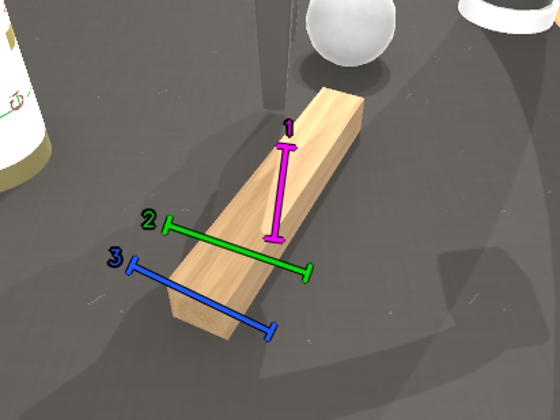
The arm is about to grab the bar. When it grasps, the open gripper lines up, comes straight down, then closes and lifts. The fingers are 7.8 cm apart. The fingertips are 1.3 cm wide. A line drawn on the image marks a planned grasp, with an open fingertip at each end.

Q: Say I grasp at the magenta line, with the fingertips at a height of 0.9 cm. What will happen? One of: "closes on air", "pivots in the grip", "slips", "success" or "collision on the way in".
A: collision on the way in
